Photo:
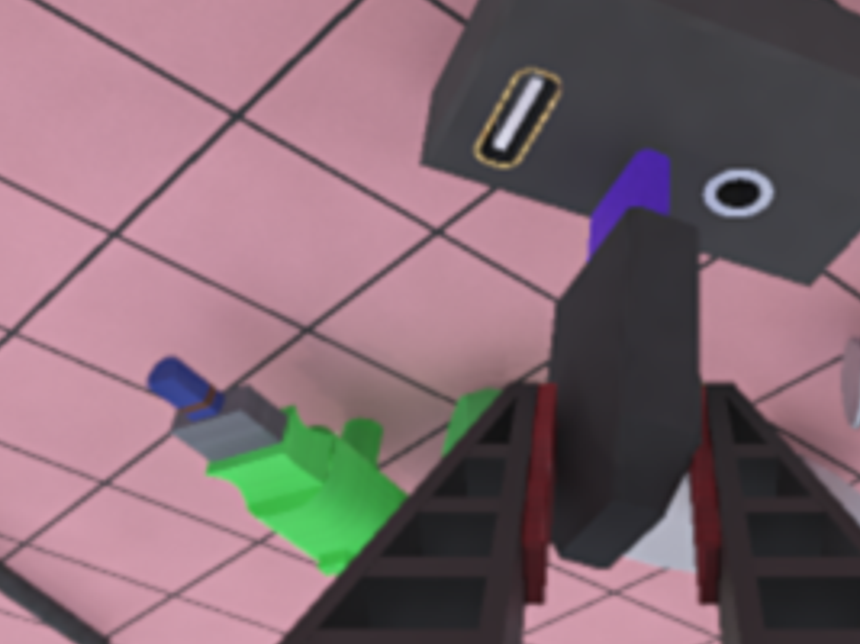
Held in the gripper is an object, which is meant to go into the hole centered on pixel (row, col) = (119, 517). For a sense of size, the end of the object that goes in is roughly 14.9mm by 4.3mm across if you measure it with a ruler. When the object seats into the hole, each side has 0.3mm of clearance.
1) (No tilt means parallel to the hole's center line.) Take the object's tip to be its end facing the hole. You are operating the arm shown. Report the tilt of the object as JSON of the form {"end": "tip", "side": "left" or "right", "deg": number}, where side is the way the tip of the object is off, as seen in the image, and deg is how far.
{"end": "tip", "side": "right", "deg": 3}
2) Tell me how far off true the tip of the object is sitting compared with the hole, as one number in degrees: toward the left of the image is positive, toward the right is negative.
-3°
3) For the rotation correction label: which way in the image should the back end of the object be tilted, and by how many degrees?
Right, 3°
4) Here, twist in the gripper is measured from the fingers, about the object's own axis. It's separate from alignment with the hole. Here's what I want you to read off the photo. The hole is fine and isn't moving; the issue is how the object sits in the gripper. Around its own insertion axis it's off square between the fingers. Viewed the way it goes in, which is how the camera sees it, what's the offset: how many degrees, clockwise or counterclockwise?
27 degrees clockwise
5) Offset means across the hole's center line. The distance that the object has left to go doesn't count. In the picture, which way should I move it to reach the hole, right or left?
left
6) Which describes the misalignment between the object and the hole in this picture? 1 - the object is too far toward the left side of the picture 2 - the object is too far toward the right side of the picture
2
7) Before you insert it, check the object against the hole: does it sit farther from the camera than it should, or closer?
Farther
